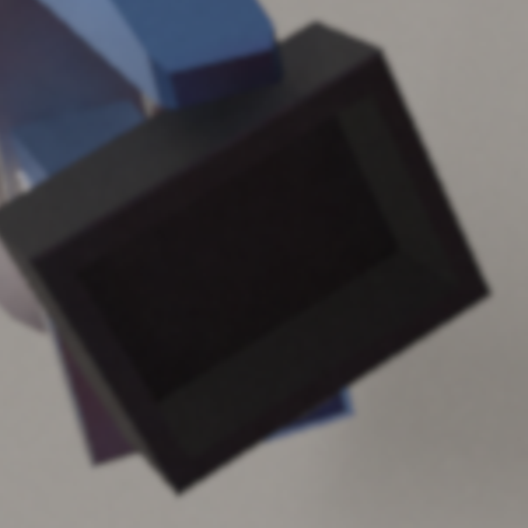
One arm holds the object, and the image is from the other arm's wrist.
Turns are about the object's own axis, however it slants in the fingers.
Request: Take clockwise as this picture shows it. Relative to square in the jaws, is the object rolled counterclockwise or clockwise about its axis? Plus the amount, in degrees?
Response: counterclockwise, 15°
